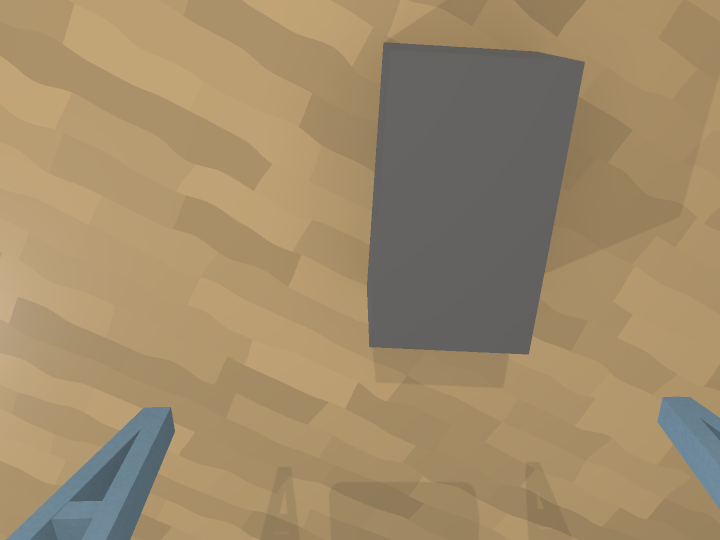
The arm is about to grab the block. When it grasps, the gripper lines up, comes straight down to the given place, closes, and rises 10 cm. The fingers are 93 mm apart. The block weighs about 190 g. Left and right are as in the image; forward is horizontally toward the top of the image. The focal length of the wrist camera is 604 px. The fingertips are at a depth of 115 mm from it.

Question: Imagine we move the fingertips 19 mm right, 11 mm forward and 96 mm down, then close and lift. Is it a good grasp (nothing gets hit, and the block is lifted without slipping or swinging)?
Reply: Yes.

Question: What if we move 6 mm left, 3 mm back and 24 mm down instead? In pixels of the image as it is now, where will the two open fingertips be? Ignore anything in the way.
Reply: (178, 365) and (582, 357)

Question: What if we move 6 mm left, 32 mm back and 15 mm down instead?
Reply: (180, 490) and (577, 482)

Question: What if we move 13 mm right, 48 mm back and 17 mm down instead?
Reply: (267, 537) and (643, 529)

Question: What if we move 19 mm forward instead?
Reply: (160, 333) and (680, 323)

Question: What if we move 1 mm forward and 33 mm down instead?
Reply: (210, 329) and (597, 321)
